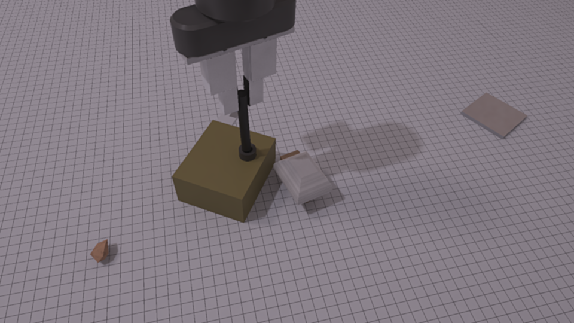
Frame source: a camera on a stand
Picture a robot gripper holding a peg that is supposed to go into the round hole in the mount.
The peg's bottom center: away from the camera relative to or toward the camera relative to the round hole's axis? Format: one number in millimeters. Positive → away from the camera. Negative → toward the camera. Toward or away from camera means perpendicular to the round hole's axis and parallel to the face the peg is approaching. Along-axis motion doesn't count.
-1.3

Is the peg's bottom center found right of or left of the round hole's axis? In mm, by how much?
Left, 0.9 mm

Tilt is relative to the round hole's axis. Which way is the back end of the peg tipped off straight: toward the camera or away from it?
The back end is tipped toward the camera.

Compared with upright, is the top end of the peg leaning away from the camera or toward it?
toward
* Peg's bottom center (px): [246, 147]
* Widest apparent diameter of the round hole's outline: 10 px
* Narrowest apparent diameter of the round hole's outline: 7 px
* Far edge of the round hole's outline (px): [247, 145]
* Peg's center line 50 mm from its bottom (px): [243, 116]
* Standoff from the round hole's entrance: 2.9 mm
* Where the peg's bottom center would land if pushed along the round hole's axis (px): [246, 149]
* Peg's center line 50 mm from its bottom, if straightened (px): [244, 111]
